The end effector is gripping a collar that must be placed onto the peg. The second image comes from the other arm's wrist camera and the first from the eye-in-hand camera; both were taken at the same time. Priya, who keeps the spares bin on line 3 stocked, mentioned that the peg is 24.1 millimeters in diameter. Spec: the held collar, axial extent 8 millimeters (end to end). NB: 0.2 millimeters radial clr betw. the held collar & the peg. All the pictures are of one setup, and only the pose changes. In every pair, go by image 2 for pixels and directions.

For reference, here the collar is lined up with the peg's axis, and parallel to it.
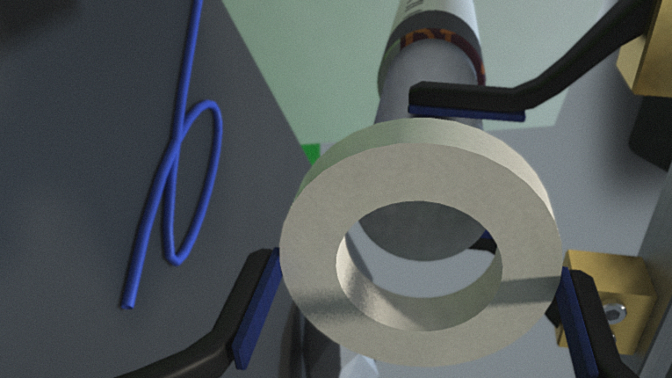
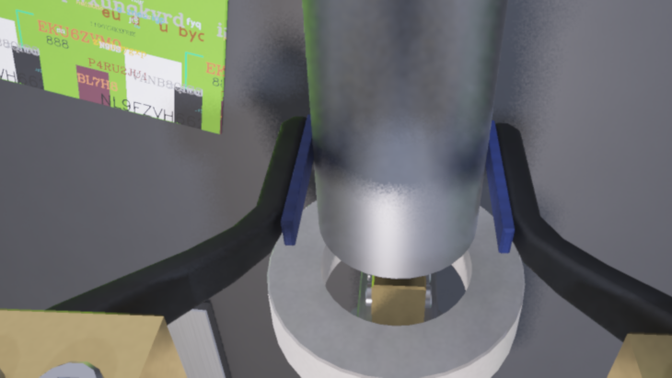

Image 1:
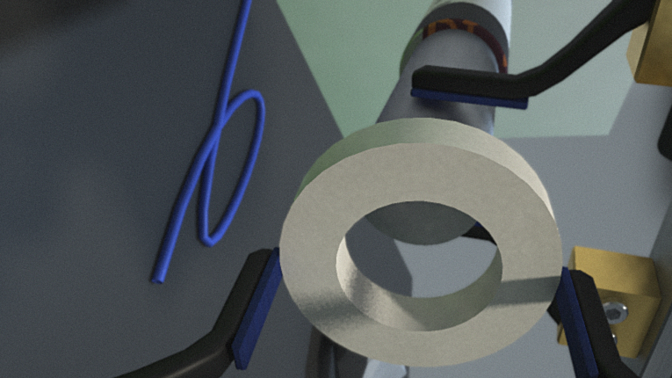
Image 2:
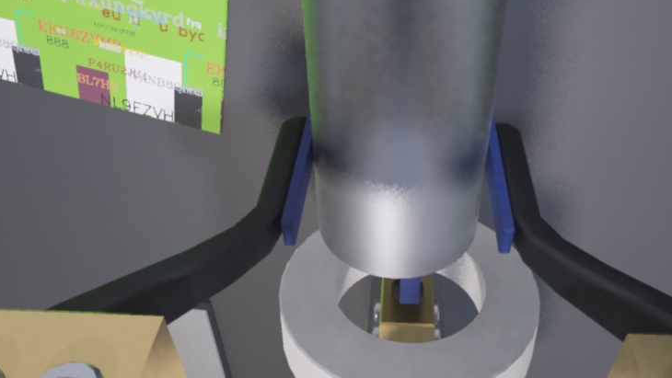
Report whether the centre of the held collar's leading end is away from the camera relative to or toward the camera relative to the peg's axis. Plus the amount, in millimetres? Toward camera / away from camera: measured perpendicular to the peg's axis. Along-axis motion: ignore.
Toward, 2.3 mm
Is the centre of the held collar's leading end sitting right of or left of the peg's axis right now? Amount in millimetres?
Right, 2.2 mm

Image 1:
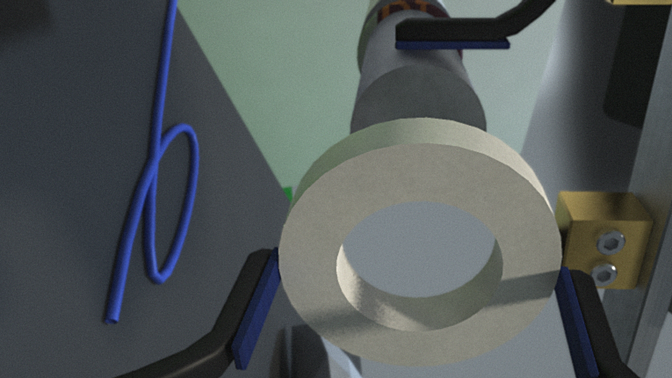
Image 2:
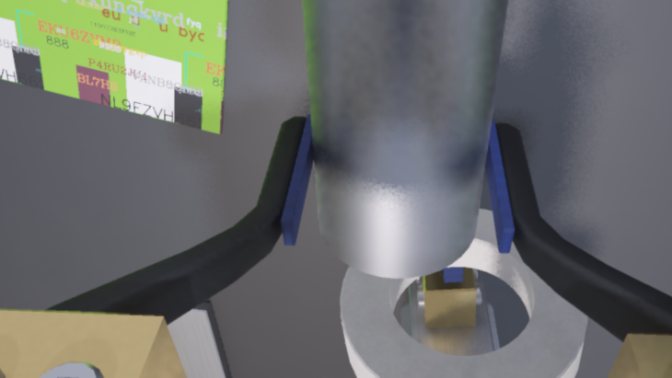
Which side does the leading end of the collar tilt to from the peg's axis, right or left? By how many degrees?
Left, 4.7°
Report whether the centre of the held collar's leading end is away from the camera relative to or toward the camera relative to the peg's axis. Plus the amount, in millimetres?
Away, 1.5 mm
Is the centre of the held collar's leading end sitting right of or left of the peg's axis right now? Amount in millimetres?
Right, 11.1 mm
